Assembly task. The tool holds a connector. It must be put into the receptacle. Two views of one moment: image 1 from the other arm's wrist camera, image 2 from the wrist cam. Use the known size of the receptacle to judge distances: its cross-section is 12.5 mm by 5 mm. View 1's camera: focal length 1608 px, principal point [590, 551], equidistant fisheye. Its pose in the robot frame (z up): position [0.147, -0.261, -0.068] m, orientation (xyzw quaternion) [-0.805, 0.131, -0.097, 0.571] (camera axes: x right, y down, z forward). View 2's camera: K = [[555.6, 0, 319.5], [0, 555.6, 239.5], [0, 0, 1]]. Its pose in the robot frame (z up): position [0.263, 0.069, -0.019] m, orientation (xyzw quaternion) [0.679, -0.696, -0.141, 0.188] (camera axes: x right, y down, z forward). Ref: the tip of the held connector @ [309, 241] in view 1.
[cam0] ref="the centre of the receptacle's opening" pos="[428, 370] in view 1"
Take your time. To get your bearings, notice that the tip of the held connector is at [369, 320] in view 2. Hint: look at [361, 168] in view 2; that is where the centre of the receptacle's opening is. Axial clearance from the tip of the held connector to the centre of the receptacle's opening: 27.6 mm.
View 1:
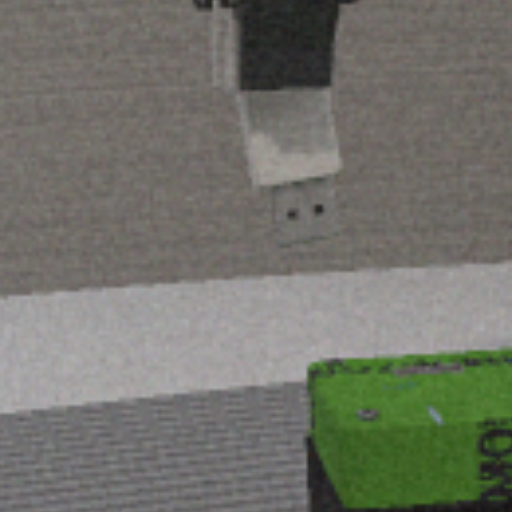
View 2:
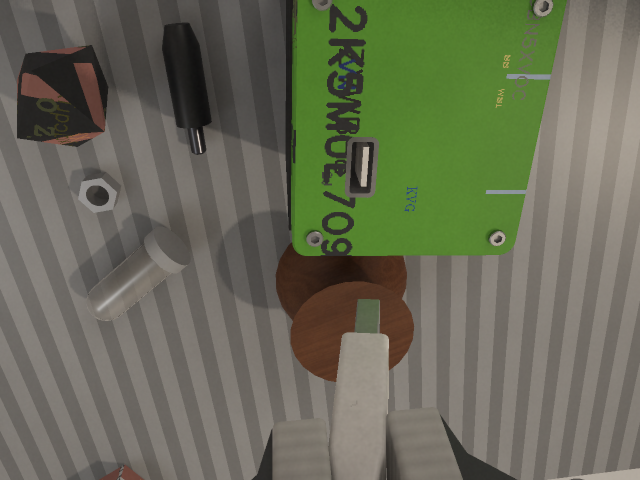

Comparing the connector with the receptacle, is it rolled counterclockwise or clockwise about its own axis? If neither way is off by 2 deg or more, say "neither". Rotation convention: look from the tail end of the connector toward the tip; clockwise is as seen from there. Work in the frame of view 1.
counterclockwise
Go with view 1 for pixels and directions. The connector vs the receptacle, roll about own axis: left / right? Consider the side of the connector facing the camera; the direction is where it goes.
right
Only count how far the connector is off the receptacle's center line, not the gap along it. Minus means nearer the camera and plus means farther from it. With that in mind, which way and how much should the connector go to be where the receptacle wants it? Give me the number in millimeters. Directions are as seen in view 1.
+2.8 mm
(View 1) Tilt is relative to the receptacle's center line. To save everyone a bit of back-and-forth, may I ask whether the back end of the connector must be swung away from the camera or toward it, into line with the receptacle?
Toward
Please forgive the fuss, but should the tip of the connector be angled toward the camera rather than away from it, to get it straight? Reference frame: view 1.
No
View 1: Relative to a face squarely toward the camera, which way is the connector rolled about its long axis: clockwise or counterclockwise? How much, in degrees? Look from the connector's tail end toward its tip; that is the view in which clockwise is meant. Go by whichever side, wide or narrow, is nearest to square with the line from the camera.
Hard to tell from this view: somewhere between 7 deg counterclockwise and 38 deg counterclockwise. A closer look or another angle would help.
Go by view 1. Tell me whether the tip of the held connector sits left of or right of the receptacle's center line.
left
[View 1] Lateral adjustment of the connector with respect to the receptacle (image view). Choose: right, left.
Right
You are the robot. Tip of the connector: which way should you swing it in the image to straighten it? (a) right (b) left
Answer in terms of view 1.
b
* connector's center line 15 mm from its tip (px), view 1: [295, 167]
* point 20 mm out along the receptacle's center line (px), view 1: [426, 273]
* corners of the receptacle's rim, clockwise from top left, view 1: [395, 369], [455, 365], [461, 370], [400, 374]
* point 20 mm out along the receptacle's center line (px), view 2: [375, 201]
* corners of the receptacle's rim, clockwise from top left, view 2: [352, 141], [374, 142], [370, 193], [349, 193]
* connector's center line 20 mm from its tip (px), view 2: [363, 397]
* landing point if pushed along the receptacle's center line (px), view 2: [352, 256]
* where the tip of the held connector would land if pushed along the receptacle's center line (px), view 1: [314, 377]
